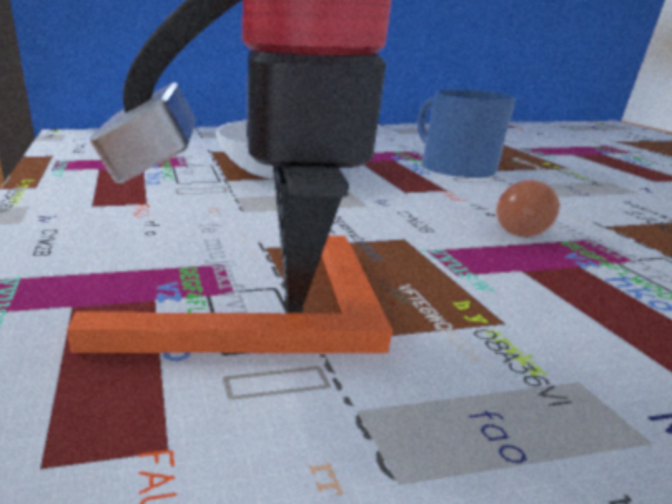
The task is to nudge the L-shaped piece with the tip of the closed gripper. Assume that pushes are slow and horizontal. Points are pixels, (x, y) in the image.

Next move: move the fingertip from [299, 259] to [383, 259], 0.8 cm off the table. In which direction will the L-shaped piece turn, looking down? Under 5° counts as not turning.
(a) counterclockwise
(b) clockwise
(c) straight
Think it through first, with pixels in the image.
In the image, it goes mostly right.
The center of mass is at [283, 308].
The push's line passes above the center of mass.
Pushing right, above the center of mass, turns it clockwise.
Answer: b
